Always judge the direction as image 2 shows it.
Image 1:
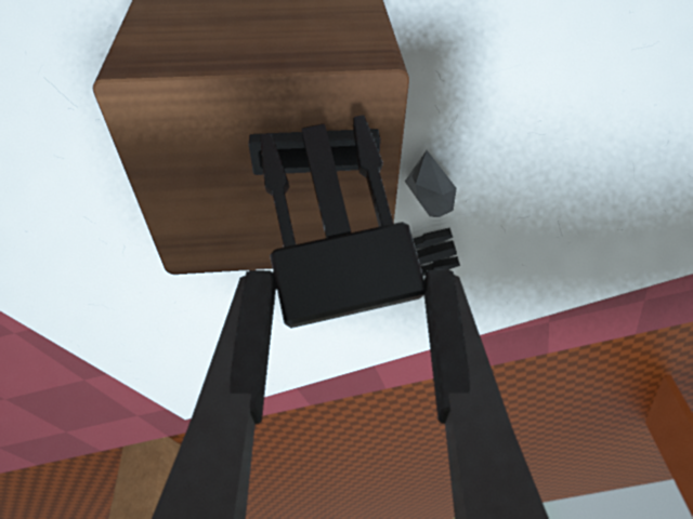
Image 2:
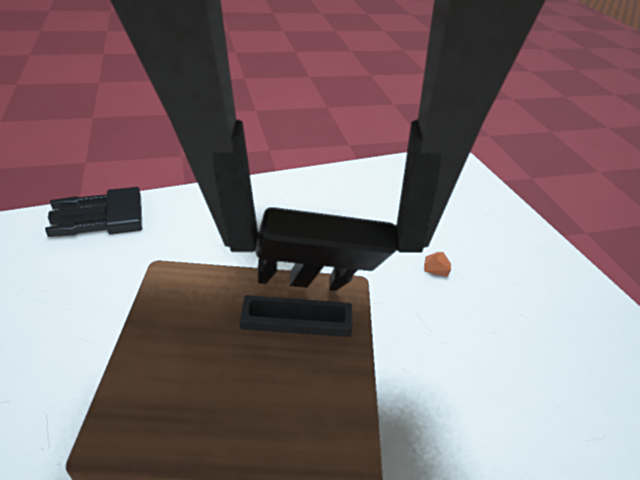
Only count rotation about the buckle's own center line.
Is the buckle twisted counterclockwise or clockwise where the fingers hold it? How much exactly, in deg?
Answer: 2° clockwise
